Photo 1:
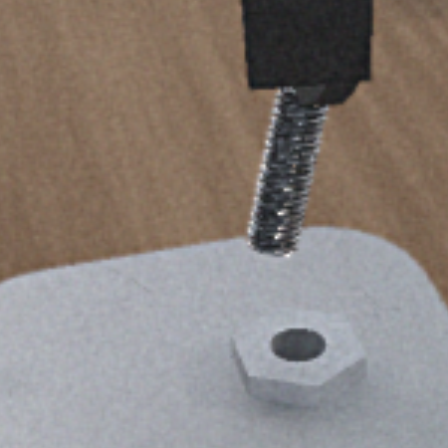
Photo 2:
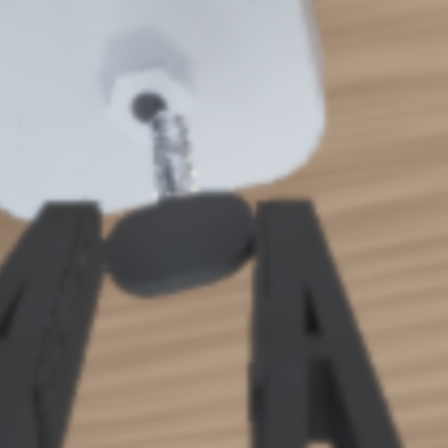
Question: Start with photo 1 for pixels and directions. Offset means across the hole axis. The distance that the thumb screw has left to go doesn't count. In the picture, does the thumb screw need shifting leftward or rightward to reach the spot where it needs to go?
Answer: It needs shifting rightward.

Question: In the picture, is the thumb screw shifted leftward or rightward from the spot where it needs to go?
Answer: It's shifted leftward.

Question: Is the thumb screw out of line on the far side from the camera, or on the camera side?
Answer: On the far side from the camera, 3 mm.

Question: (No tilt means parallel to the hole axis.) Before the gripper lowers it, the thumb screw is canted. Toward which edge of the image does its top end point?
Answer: Right

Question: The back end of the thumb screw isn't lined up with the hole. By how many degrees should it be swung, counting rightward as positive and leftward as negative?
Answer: -13°

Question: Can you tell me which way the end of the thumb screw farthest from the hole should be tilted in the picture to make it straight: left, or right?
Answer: Left

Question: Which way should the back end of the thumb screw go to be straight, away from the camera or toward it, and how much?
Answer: Toward the camera, 9 degrees.

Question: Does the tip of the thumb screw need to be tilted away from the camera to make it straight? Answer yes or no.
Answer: yes

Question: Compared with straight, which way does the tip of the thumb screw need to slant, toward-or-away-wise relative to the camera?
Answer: Away from the camera
